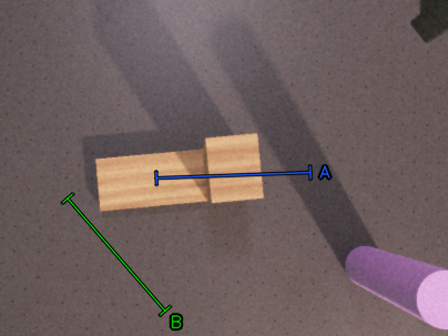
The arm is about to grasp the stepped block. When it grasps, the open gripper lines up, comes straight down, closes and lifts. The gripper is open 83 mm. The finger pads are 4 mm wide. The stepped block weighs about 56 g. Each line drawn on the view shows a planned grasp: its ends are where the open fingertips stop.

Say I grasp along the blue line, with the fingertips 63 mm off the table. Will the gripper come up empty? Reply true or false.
false
